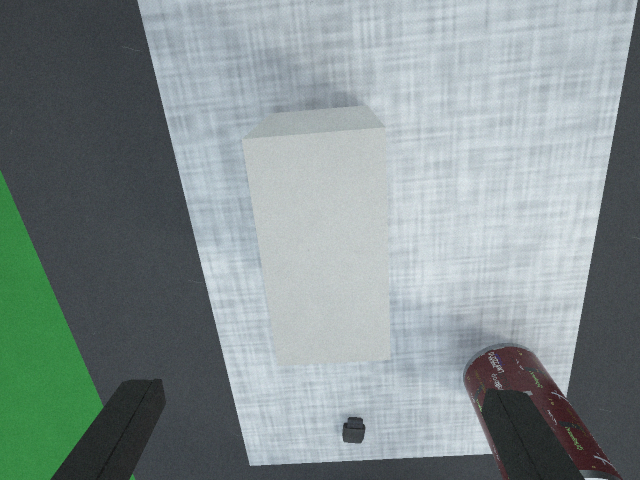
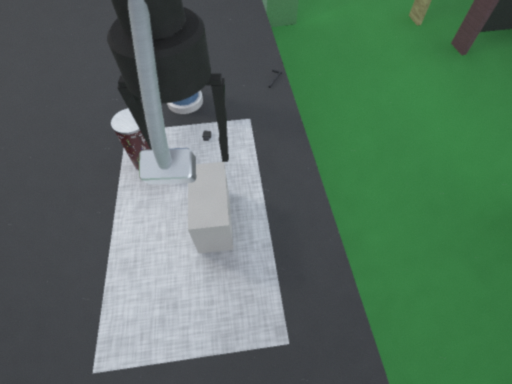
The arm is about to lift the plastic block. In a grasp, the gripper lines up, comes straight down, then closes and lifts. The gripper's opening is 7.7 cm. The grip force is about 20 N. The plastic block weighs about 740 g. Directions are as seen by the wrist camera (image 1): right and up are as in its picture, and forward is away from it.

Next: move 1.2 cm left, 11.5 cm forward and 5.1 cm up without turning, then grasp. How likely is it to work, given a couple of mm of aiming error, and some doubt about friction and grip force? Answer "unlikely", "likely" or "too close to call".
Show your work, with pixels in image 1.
Open fingertips: [225, 212] and [372, 215]
Their height above the table: 8.4 cm
Way in: a finger hits the plastic block at [378, 219].
Answer: unlikely
